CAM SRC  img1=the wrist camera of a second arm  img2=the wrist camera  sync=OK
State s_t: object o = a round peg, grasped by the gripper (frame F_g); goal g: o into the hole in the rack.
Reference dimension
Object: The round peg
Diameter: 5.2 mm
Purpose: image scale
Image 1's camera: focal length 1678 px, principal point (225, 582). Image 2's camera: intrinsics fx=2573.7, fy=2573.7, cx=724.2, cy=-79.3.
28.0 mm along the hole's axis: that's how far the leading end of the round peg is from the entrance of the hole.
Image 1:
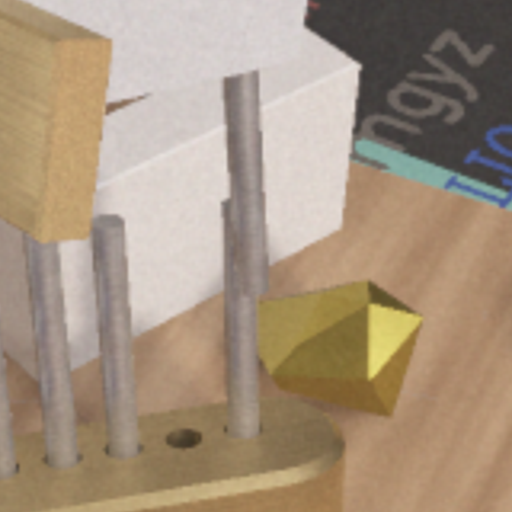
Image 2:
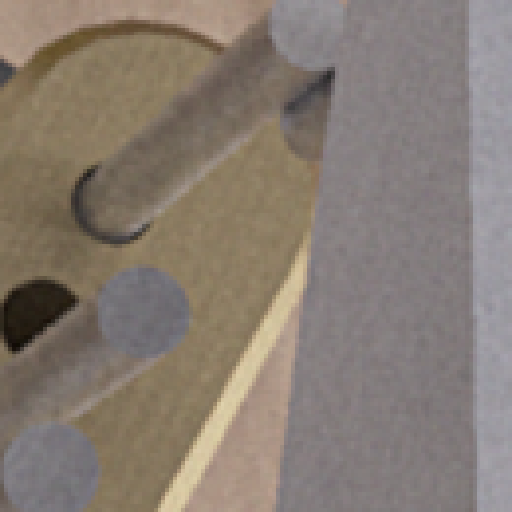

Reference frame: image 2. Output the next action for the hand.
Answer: Swing the round peg's rear end 2° toward the top of the picture, pivoting on its tip. Move the round peg 9.1 mm to the left and 7.4 mm toward the bottom of the picture. Then guide it straight in.
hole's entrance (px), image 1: (183, 438)
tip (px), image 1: (252, 287)
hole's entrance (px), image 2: (41, 321)
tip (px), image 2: (318, 124)
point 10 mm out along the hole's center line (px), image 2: (83, 287)
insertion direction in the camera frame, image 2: [-0.48, 0.35, 0.80]
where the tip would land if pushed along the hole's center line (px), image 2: (179, 235)
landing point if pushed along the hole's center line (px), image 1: (255, 444)
